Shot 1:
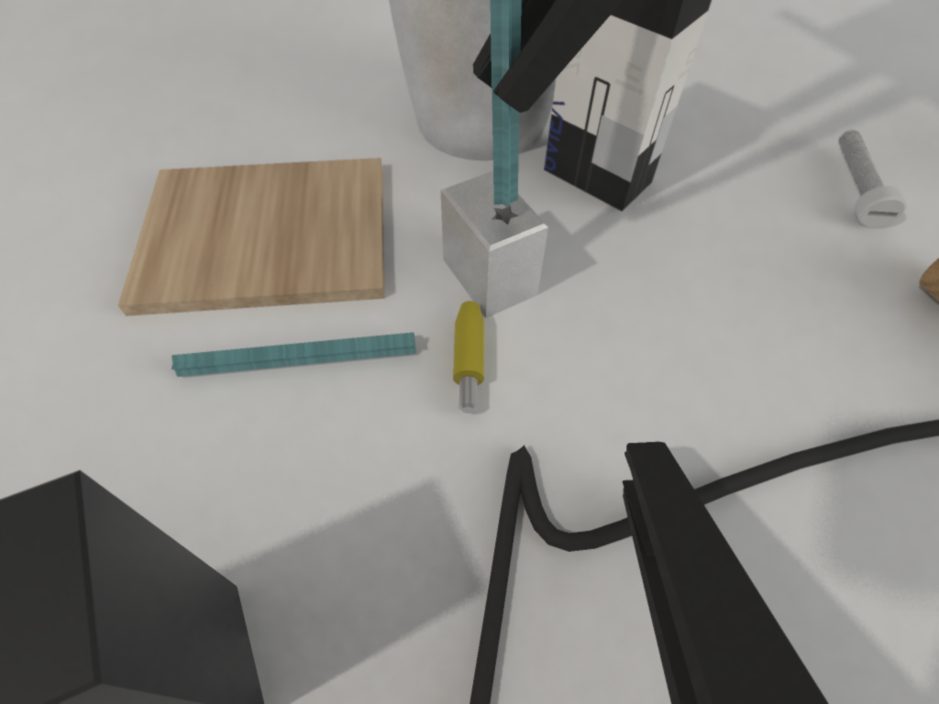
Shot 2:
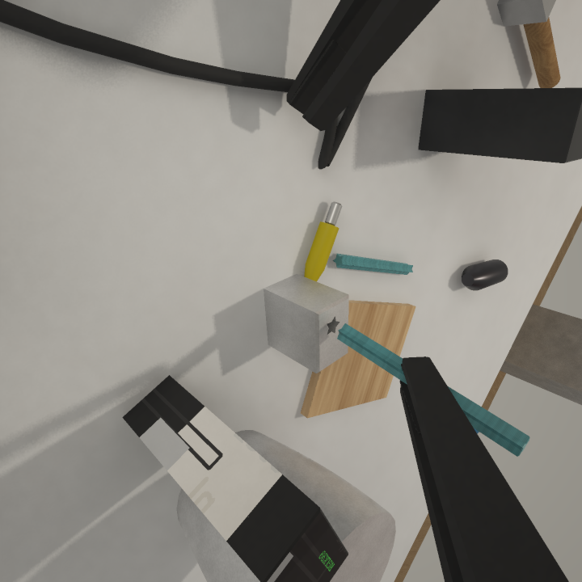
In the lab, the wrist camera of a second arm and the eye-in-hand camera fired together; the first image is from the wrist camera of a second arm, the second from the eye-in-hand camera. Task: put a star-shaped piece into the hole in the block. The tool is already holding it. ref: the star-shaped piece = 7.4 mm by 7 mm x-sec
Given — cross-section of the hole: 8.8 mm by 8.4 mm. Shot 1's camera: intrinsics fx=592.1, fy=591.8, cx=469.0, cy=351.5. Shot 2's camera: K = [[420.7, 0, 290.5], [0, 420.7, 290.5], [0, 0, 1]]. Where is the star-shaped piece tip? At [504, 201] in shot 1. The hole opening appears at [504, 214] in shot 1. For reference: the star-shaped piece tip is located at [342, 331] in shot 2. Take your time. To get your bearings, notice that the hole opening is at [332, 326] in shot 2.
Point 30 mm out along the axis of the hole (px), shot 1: [510, 129]
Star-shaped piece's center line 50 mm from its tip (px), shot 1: [504, 21]
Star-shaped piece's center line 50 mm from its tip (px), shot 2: [451, 400]
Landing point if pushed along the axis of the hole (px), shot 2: [332, 326]
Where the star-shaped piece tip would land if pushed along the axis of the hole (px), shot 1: [503, 213]
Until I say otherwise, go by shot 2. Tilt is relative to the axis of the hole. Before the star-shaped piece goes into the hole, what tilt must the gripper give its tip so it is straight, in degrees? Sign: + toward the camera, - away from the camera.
-4°
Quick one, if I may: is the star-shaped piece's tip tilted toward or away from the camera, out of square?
Toward
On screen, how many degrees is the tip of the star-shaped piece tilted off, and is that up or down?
6°, up
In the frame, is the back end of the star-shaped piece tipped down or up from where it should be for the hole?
down
